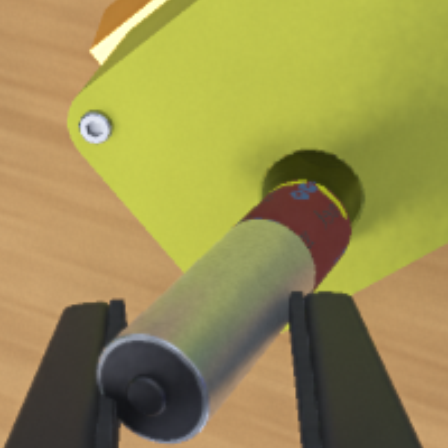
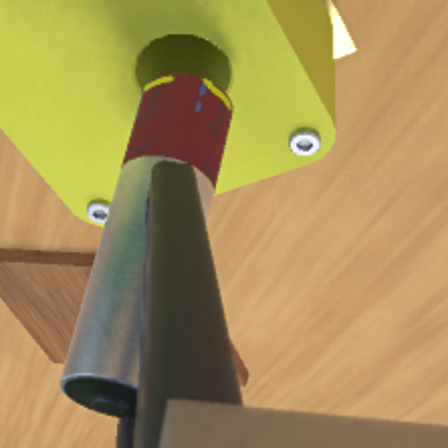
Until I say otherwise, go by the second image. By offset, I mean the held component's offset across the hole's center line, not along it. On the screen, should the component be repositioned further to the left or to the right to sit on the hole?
It should be repositioned further to the left.
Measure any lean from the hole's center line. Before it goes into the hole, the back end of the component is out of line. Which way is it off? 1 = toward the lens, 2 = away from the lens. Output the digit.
2
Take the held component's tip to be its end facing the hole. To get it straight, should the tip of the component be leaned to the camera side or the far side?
Lean it 13° to the far side.
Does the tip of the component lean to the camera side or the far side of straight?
It leans to the camera side, by 13°.
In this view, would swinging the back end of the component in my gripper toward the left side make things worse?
Yes
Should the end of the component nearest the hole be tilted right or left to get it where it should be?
left
